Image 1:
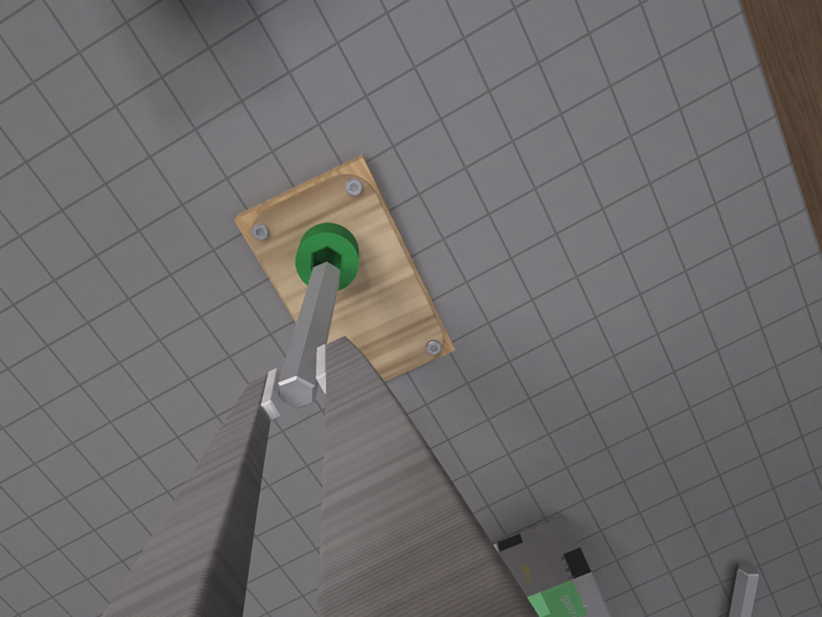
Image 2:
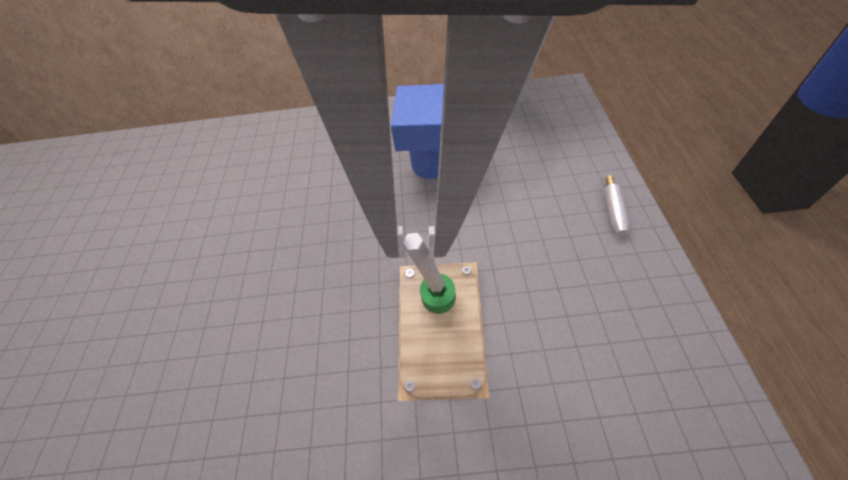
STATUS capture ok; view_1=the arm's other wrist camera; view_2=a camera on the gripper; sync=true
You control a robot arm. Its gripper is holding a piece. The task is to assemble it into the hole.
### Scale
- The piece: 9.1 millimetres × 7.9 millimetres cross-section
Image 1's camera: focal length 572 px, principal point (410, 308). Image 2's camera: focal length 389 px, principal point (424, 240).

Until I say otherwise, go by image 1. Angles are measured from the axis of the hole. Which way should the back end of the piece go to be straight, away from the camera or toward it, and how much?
Toward the camera, 8 degrees.

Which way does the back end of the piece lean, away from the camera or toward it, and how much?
Away from the camera, 8 degrees.

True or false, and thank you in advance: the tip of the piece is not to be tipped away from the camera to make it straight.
False

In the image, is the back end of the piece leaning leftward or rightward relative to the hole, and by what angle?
Leftward, 3°

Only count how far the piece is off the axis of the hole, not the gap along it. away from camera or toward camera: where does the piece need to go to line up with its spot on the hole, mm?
toward camera, 0.6 mm

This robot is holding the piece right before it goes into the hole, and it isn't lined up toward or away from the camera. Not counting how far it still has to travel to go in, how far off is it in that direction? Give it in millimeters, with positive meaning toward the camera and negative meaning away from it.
-0.6 mm
